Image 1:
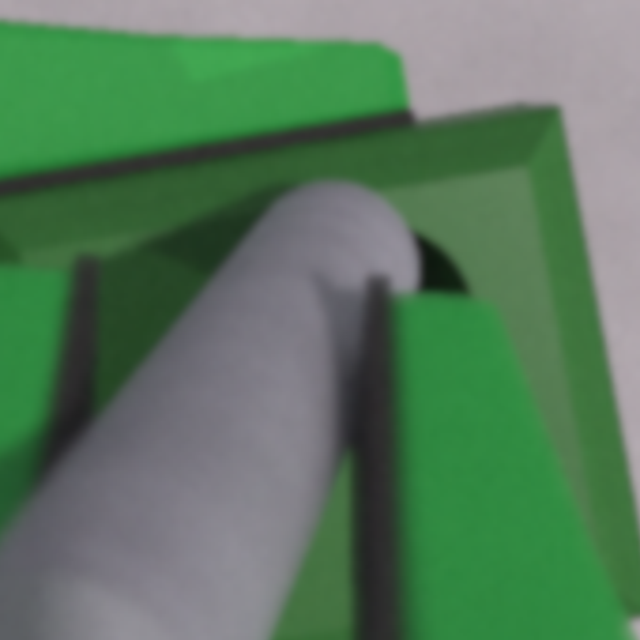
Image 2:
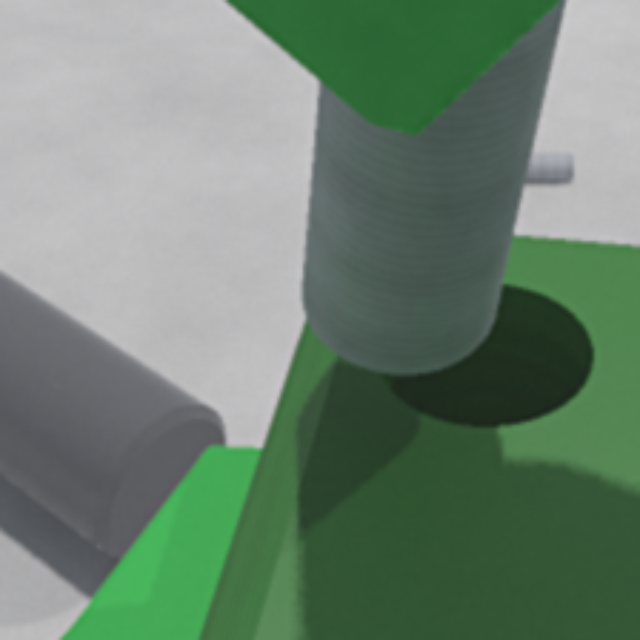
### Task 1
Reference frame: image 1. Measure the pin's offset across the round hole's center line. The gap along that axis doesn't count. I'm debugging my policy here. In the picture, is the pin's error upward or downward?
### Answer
Upward

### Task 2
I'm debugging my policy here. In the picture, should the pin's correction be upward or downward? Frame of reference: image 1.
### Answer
Downward

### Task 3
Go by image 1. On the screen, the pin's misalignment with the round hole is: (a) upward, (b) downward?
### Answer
(a) upward

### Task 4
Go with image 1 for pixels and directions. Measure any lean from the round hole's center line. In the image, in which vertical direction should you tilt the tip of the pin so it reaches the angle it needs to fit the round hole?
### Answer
Down

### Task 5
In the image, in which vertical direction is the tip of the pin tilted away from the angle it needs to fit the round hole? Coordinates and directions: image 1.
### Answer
Up

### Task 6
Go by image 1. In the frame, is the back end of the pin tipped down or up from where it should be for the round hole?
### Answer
down

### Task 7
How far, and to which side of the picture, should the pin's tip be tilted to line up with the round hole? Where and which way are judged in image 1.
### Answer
11° to the left

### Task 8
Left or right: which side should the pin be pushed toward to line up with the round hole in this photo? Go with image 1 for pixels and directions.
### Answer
right

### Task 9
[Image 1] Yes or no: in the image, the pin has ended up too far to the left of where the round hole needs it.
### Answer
Yes

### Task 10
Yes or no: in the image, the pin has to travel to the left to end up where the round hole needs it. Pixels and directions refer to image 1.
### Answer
No
